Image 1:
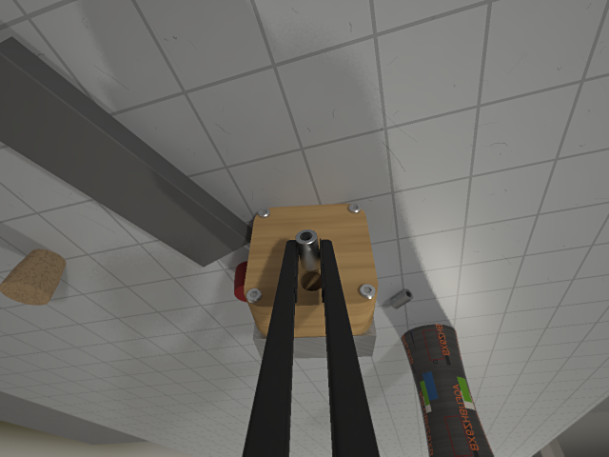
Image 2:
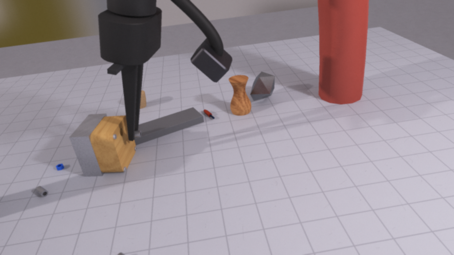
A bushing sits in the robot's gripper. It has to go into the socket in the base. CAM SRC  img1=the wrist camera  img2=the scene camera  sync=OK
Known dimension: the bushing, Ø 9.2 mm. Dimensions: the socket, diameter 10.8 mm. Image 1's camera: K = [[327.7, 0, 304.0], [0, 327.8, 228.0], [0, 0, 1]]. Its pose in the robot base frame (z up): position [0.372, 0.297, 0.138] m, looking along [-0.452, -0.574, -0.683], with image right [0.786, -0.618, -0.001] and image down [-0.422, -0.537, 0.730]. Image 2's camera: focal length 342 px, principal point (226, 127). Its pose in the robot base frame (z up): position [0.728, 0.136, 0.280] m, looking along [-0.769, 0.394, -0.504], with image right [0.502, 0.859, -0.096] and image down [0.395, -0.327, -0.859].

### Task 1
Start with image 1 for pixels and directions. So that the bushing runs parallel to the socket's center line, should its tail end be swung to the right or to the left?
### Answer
right
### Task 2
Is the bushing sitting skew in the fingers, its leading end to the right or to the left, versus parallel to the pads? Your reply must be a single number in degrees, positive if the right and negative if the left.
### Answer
7
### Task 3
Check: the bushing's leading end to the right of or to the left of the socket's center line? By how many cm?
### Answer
right, 0.03 cm
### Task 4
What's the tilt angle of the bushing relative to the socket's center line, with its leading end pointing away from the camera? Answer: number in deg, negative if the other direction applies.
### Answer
-6
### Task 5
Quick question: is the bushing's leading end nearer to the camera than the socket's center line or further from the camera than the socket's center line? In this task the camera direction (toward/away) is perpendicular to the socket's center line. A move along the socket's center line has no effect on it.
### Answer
further
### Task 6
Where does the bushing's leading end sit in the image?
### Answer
(311, 263)
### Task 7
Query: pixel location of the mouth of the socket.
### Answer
(312, 280)
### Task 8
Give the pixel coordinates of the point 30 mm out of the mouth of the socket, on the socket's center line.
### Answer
(307, 237)
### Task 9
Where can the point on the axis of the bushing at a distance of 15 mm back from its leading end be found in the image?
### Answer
(306, 238)
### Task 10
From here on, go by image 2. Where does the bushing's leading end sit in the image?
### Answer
(128, 133)
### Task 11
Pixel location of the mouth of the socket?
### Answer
(121, 131)
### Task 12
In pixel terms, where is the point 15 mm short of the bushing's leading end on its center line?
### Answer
(139, 133)
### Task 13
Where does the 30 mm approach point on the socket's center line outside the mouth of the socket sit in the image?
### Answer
(142, 130)
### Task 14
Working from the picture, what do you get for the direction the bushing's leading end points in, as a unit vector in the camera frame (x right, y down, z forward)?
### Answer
[-1.00, -0.01, -0.01]
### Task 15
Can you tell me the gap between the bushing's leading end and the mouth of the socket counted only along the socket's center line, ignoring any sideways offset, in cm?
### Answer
0.89 cm
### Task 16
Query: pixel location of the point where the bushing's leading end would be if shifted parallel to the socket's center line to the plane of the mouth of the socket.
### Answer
(122, 133)
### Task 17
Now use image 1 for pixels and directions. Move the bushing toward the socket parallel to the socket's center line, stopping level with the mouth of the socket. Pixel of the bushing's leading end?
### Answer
(312, 274)
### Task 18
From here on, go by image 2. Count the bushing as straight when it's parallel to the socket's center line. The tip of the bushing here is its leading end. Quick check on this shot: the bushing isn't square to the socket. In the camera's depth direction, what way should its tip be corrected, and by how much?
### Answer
Away from the camera, 6°
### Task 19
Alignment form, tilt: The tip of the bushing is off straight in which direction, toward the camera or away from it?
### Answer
The tip is off straight by 6° toward the camera.
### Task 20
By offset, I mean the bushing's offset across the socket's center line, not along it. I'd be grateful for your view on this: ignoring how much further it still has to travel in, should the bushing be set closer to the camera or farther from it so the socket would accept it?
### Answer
closer
